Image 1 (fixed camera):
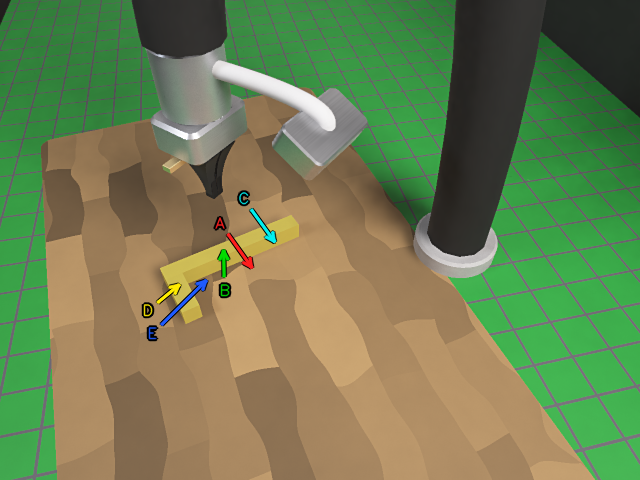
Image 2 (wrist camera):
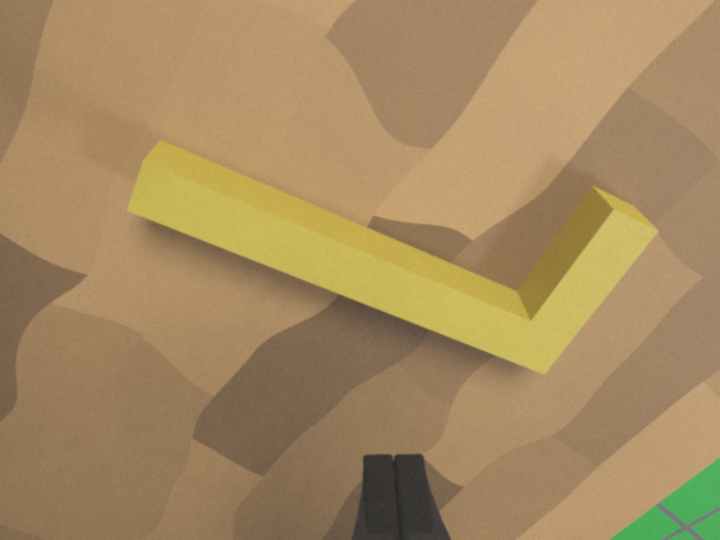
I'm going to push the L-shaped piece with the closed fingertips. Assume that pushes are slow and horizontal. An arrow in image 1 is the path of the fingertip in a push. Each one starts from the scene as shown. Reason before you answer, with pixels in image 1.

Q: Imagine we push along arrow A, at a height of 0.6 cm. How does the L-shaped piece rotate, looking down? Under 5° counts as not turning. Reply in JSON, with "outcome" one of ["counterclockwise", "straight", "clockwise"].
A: Center of mass: (222, 261)
Path: (228, 234) to (251, 266)
Looking along the push, its line passes 2.4 cm left of the center of mass.
Pushing on the left turns it clockwise.
Answer: {"outcome": "clockwise"}

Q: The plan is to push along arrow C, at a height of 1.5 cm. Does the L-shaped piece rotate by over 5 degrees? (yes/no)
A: Center of mass: (222, 261)
Path: (251, 210) to (274, 241)
Looking along the push, its line passes 6.0 cm left of the center of mass.
Pushing on the left turns it clockwise.
Answer: yes
